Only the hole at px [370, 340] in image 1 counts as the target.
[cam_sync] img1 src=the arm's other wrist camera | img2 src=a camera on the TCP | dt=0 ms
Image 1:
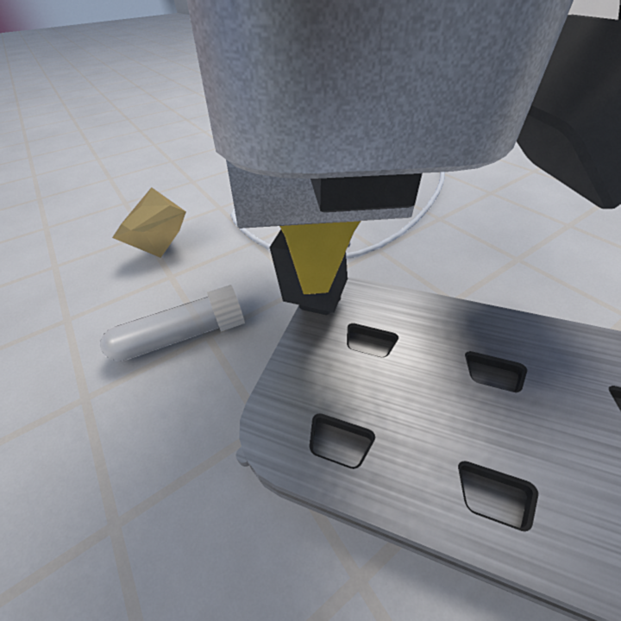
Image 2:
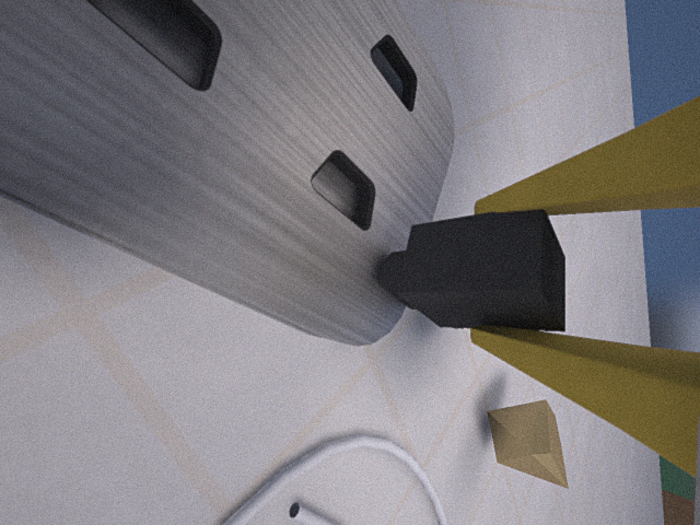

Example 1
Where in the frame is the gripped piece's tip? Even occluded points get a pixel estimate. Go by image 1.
(317, 303)
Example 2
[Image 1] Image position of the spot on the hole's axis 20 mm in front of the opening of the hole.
(375, 301)
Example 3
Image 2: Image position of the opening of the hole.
(349, 188)
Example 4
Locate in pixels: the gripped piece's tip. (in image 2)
(398, 279)
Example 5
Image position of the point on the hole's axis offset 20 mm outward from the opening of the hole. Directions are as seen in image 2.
(424, 167)
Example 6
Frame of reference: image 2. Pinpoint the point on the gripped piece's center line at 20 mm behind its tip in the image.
(475, 275)
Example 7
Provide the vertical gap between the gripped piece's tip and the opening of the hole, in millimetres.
0.8 mm
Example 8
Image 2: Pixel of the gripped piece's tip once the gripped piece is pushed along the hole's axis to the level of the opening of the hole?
(396, 279)
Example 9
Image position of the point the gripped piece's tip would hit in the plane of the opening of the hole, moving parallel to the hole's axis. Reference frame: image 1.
(317, 304)
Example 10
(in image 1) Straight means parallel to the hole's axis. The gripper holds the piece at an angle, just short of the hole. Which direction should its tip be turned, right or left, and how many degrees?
Left, 4 degrees
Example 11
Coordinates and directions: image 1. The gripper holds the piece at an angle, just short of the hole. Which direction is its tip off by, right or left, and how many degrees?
Right, 4 degrees
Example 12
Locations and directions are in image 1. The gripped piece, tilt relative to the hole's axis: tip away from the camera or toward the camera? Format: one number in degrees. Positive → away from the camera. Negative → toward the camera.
5
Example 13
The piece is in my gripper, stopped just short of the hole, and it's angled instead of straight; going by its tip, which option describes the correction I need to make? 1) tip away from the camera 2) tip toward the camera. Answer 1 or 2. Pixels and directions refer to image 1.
2
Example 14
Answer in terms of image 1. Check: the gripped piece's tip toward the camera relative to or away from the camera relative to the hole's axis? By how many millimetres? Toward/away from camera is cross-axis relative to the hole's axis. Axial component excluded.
Away, 17.0 mm
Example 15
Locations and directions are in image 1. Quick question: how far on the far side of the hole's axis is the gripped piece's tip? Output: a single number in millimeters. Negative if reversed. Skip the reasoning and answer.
17.0
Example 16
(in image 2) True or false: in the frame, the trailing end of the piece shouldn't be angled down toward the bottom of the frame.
False
